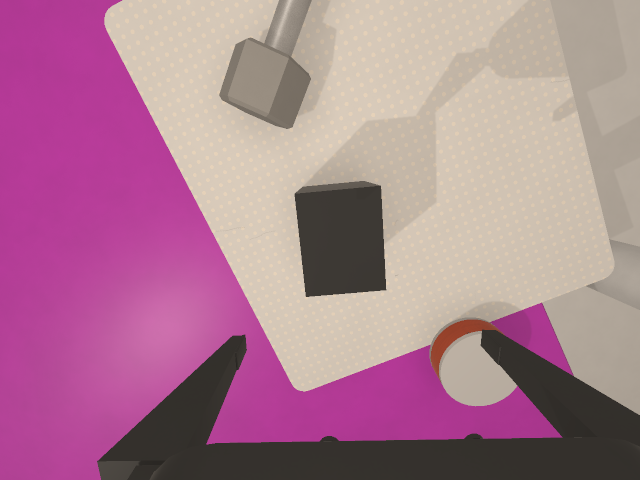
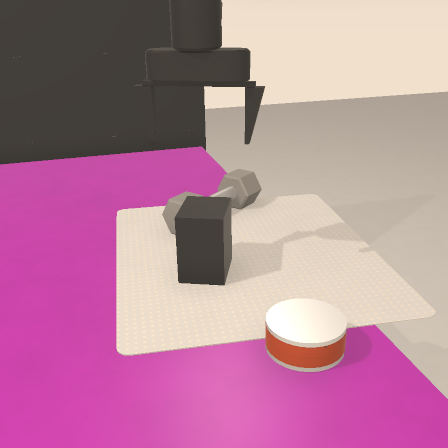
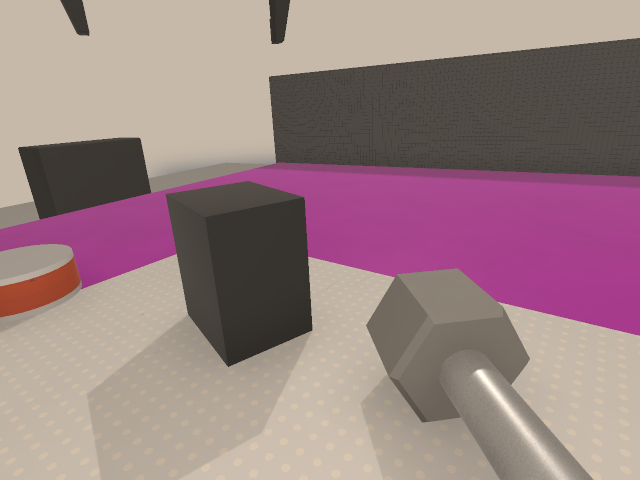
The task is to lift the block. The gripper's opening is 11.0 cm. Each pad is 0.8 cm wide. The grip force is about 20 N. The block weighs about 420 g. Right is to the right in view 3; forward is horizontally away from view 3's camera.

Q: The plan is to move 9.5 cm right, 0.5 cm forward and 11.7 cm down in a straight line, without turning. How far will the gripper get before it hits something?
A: About 12.2 cm
